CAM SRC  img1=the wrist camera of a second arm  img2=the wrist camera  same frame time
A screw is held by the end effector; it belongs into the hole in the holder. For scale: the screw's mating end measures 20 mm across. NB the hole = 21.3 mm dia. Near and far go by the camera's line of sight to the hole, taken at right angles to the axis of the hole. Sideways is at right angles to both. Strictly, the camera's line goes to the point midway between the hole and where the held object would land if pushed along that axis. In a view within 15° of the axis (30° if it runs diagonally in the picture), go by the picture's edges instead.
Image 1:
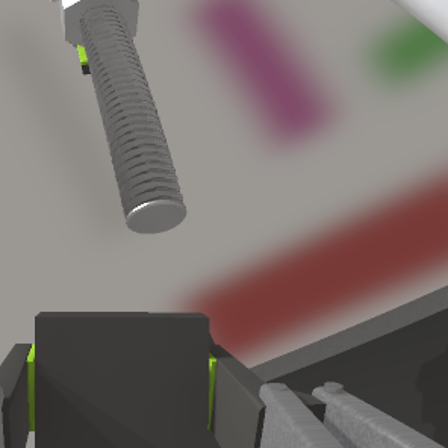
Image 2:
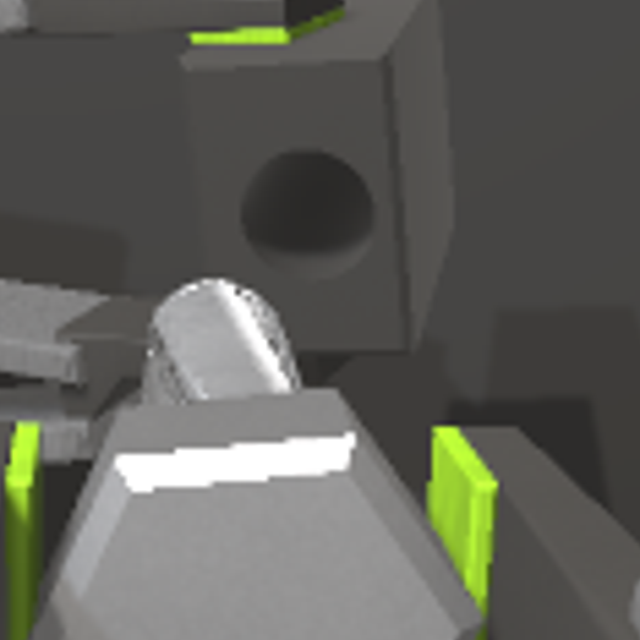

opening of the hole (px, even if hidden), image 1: [120, 316]
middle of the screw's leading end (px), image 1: [157, 219]
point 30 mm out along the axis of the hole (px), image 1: [120, 225]
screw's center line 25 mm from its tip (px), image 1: [140, 156]
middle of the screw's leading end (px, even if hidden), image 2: [215, 346]
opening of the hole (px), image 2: [307, 215]
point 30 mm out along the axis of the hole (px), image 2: [272, 274]
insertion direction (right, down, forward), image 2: [0.28, -0.41, 0.87]
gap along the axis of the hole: 29.4 mm
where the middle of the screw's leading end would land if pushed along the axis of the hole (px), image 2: [254, 282]
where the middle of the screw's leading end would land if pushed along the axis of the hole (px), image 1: [158, 314]
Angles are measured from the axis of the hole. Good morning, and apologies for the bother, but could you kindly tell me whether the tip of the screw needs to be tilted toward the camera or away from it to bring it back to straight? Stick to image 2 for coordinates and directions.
Toward
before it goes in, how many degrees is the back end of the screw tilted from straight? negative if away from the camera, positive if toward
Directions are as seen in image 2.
+15°
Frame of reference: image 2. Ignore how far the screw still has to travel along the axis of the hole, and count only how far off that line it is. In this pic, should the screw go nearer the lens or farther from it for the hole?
Nearer
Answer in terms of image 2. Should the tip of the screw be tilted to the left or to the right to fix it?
The tip should be tilted to the right.
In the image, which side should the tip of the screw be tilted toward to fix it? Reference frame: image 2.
Right
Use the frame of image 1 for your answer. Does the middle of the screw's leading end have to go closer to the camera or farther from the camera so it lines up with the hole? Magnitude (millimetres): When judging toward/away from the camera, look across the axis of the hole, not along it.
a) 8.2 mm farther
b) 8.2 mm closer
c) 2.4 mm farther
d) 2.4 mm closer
a
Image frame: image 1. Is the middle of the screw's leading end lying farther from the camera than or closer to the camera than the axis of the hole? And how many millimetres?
8.2 mm closer
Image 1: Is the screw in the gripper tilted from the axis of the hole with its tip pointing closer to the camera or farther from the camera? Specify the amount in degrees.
14° closer
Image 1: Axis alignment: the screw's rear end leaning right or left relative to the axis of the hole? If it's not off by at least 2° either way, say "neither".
left
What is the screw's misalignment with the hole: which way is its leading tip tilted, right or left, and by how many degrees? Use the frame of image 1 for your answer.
Right, 10 degrees
